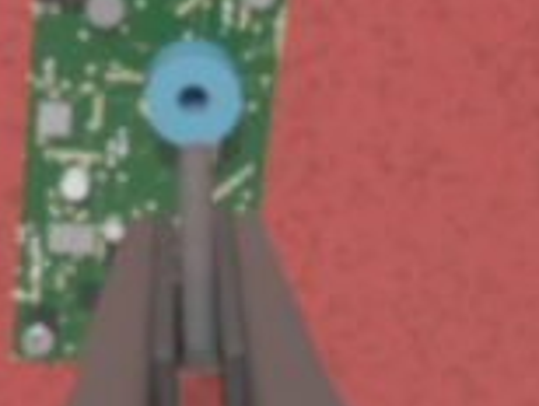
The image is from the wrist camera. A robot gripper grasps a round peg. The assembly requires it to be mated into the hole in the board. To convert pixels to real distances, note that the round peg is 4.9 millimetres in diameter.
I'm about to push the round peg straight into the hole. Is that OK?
No. Tilt the round peg's tail end 21° nearer to the camera, pivoting on its tip. Then guide it straight in.
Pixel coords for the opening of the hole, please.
(193, 101)
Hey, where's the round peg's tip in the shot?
(195, 152)
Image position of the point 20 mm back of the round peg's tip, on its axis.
(196, 251)
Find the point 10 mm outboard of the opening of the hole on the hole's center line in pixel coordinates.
(194, 119)
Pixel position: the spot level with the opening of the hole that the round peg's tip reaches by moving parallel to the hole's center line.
(193, 100)
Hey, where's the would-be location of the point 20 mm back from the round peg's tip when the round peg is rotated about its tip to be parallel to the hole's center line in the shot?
(197, 206)
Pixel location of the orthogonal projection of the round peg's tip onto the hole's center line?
(195, 153)
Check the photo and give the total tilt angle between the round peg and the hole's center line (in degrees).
21°
